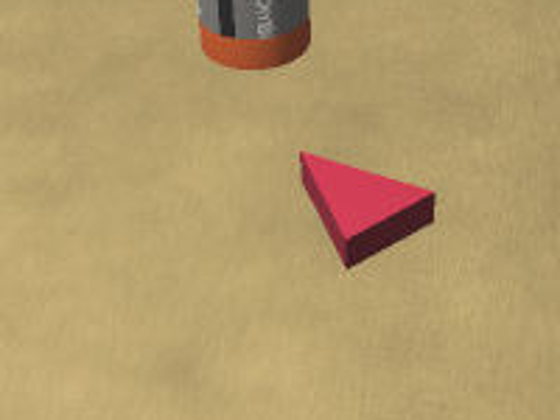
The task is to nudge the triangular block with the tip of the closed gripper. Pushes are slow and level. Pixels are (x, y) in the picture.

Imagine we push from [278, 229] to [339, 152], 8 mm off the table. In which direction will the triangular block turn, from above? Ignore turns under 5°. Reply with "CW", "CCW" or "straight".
CW
